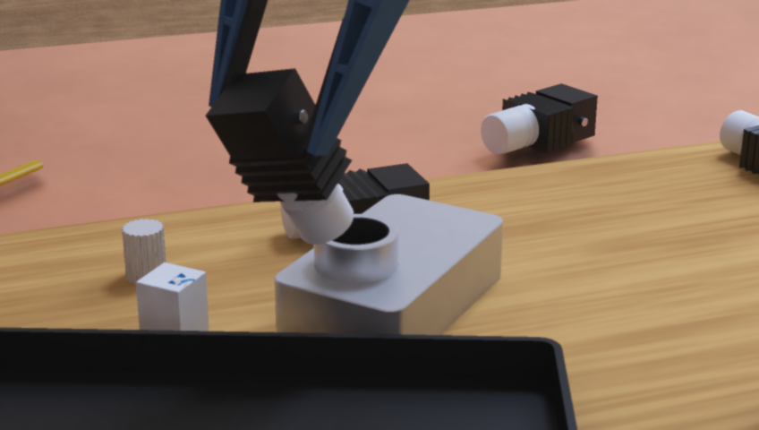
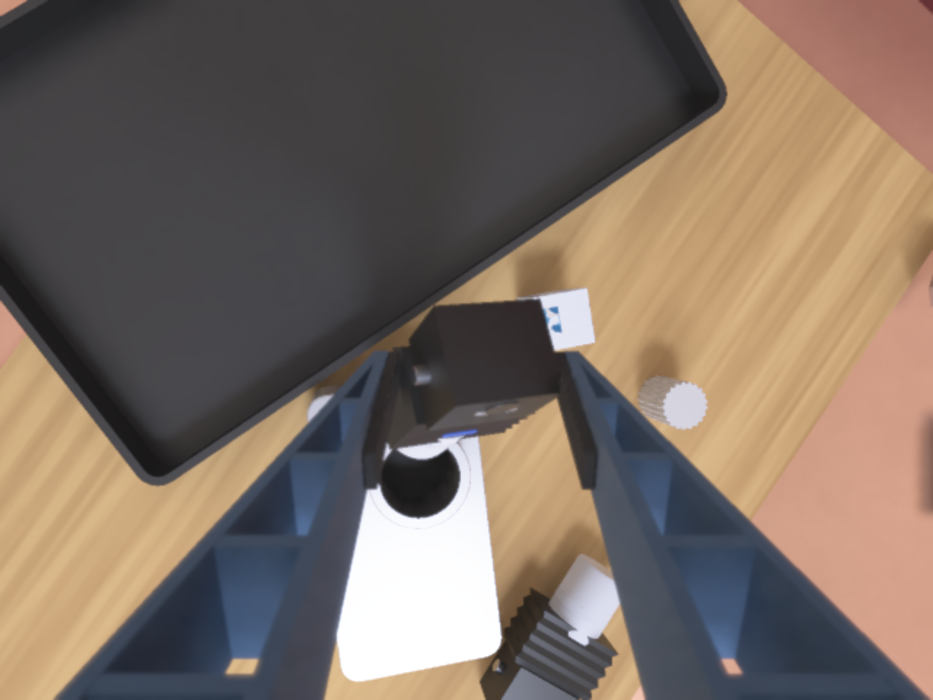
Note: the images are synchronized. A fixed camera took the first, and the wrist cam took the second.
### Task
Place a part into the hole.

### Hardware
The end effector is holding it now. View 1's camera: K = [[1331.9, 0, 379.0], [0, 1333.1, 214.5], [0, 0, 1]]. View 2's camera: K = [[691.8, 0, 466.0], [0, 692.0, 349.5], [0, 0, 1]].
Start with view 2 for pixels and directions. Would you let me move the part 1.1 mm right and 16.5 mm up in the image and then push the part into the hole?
No. That move goes the wrong way. Swing the part's tail end 12 deg left and 24 deg down in the image, pivoting on its tip. Shift the part 1.1 mm right and 16.5 mm down in the image. Then guide it straight in.
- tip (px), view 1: [327, 225]
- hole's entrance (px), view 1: [356, 230]
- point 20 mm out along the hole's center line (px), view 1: [355, 174]
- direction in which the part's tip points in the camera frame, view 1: [0.40, 0.73, 0.56]
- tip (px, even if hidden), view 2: [418, 423]
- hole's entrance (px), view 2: [420, 478]
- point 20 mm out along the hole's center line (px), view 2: [428, 499]
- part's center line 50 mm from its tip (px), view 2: [491, 357]
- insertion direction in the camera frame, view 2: [-0.16, -0.07, 0.98]
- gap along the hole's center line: 8.3 mm
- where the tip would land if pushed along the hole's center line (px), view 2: [415, 418]
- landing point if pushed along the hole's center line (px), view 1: [328, 248]

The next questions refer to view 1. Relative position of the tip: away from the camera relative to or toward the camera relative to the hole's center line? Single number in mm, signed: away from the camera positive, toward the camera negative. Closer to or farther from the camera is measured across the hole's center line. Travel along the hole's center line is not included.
-13.8

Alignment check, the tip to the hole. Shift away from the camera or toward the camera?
away
